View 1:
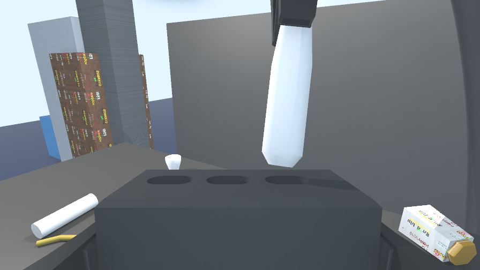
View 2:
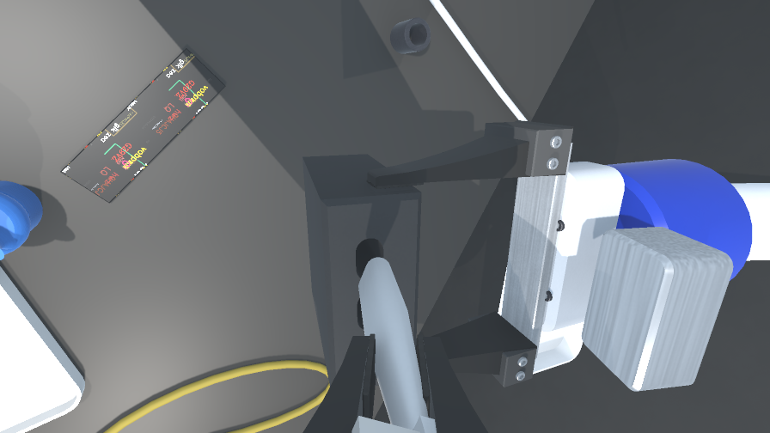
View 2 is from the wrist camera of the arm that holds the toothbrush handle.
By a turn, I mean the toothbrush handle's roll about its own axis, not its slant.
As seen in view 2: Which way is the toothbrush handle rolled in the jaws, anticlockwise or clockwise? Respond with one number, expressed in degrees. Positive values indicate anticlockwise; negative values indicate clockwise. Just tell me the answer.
-23
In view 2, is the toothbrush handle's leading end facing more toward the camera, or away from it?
away
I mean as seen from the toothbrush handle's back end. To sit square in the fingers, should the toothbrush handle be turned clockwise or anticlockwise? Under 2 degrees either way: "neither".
anticlockwise
